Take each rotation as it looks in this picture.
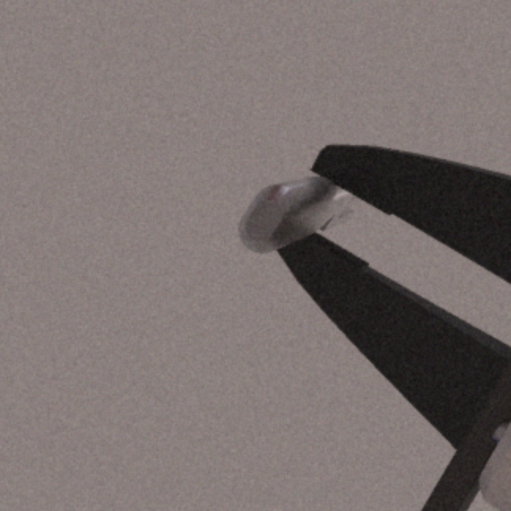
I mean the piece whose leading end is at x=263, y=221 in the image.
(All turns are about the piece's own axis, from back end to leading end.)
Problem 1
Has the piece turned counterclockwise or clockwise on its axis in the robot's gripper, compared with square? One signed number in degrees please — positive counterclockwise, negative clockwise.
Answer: -6
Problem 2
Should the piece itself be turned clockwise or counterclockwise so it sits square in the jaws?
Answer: counterclockwise
